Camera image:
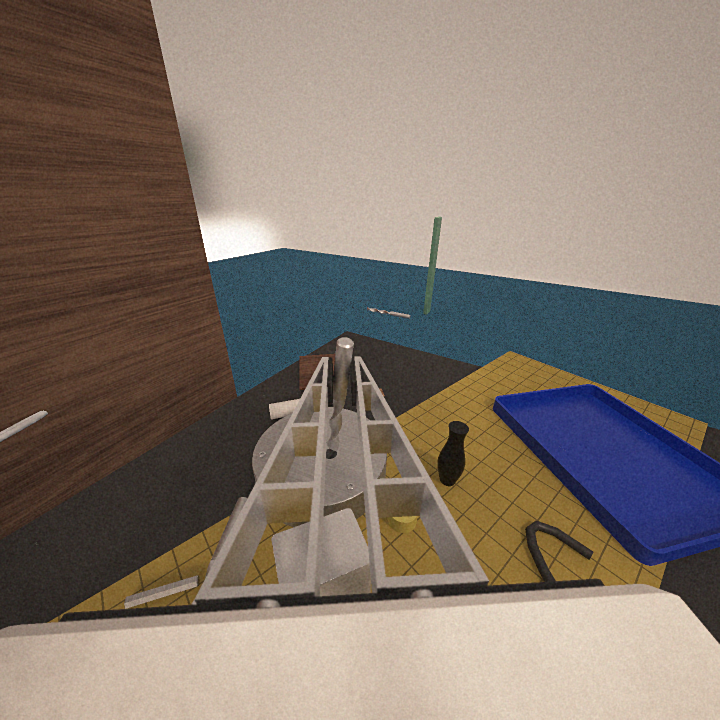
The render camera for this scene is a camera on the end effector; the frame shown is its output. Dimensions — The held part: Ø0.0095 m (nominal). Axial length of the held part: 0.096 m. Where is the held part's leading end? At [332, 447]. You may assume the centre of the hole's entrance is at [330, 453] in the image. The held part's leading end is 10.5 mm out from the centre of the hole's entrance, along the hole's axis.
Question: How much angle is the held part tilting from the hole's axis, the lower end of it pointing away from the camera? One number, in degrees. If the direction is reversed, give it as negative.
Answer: +10
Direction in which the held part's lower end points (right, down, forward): [-0.13, 0.78, 0.61]
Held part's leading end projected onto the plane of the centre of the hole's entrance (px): [332, 457]
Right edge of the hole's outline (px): [337, 453]
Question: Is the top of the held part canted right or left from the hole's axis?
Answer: Right
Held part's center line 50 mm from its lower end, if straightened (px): [329, 391]
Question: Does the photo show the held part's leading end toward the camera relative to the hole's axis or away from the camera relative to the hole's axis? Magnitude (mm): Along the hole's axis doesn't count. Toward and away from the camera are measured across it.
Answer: Toward, 3.9 mm
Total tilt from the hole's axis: 12°
